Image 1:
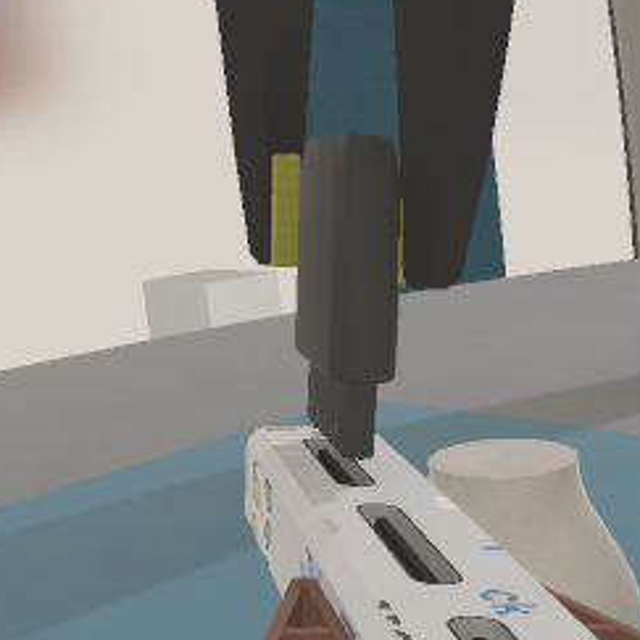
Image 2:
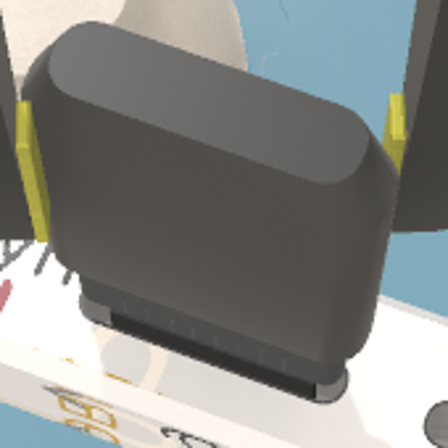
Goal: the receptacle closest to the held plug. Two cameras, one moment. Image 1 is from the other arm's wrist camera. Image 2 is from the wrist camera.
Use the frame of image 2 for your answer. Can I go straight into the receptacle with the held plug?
Yes. It's lined up and straight, so slide it straight in.

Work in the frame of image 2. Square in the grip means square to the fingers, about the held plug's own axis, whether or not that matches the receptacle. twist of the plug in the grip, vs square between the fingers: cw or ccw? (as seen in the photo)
cw

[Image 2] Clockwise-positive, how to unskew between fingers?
-23°

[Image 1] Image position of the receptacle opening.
(336, 460)

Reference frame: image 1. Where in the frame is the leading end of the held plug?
(337, 435)

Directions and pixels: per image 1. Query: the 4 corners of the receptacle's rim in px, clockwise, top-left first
(302, 439), (333, 439), (376, 485), (340, 485)

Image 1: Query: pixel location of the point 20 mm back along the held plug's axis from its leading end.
(343, 309)

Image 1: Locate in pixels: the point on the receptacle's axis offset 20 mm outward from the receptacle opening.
(341, 334)

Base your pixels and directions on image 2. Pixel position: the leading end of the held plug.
(212, 325)

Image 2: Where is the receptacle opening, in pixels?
(212, 339)

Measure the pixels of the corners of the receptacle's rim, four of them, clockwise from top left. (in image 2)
(94, 274), (350, 366), (333, 406), (77, 313)

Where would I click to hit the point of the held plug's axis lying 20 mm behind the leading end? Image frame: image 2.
(210, 242)

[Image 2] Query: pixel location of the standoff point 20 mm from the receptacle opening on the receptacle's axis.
(208, 260)

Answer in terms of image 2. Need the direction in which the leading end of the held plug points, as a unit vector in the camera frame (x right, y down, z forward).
[0.01, 0.25, 0.97]

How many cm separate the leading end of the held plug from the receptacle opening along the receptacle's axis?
0.4 cm

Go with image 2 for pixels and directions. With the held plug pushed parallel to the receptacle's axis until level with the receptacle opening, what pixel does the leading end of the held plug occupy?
(212, 339)

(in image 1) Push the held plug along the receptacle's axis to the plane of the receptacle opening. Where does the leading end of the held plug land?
(336, 460)
